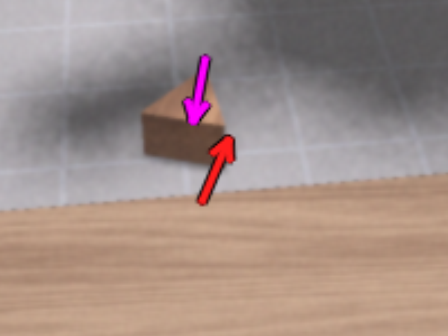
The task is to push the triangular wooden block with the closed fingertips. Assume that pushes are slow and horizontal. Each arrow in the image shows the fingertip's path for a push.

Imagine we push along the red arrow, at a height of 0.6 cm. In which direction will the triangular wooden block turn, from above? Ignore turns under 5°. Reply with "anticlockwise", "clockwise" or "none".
anticlockwise
